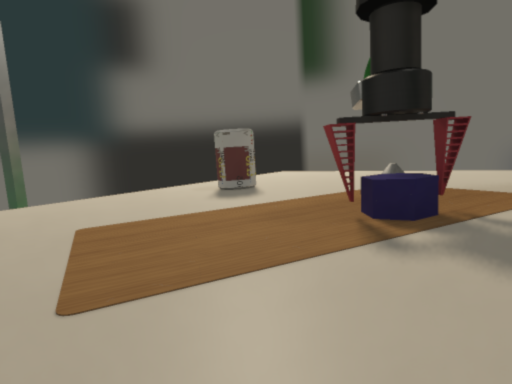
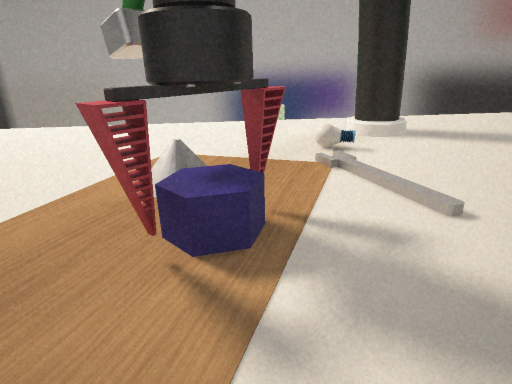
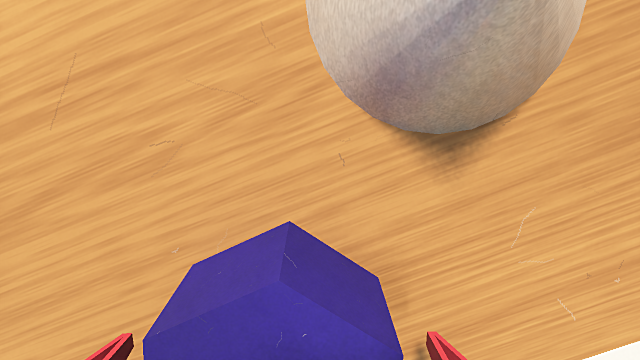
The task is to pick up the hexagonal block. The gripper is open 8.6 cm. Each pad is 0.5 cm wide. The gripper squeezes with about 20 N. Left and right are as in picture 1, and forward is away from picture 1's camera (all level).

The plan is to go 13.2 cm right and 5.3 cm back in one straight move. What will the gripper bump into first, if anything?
The hexagonal block
